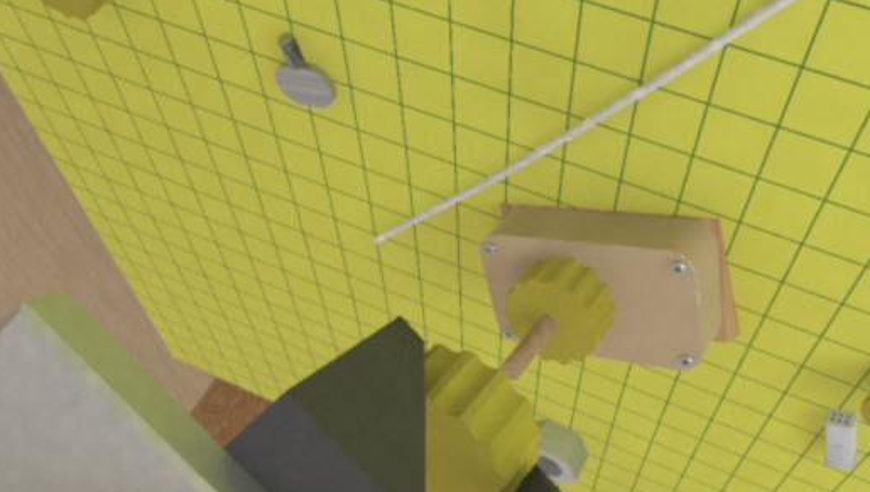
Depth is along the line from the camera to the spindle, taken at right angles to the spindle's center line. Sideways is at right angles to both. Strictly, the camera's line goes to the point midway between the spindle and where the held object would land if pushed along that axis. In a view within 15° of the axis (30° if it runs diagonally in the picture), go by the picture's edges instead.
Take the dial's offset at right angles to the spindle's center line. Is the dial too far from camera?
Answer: No
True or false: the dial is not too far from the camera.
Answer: True
